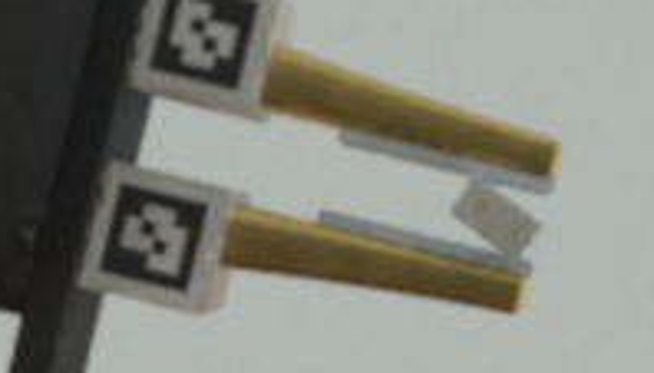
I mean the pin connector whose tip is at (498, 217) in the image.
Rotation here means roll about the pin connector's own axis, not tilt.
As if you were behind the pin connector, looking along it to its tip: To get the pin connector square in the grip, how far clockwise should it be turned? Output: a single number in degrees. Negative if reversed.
22

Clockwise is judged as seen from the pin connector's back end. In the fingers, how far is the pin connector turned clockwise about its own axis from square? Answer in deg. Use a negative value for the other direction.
-22
